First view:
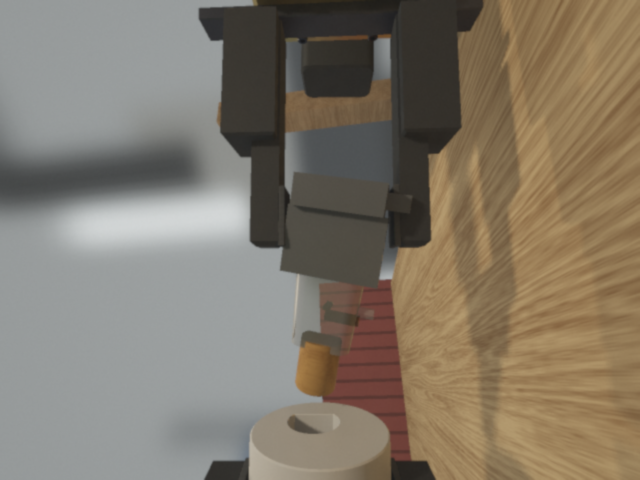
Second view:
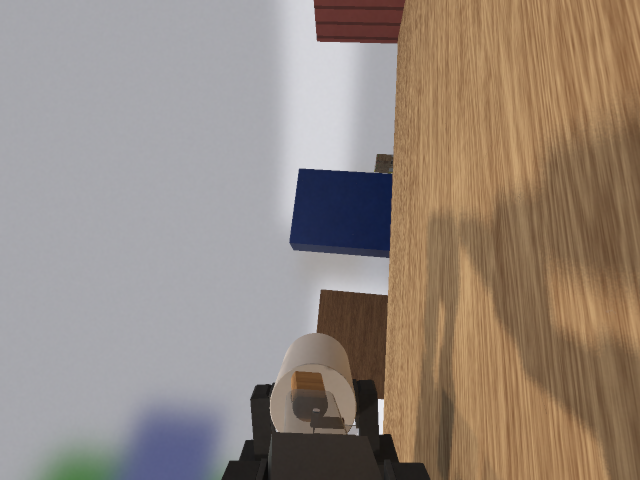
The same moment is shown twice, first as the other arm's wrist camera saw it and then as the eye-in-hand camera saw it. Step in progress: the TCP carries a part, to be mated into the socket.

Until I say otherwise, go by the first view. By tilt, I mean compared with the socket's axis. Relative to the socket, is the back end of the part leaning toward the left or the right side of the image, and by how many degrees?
Toward the right side, 8 degrees

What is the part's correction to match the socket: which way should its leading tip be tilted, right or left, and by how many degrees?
Right, 8 degrees

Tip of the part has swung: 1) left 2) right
1

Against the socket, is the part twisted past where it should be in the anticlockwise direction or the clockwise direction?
clockwise

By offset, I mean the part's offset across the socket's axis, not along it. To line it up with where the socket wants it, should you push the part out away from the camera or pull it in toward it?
Pull in

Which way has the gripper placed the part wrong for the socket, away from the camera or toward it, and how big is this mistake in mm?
Away from the camera, 13 mm.

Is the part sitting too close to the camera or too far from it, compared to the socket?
Too far

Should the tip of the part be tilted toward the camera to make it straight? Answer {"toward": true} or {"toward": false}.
{"toward": true}

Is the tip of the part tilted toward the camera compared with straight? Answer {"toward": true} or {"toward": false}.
{"toward": false}
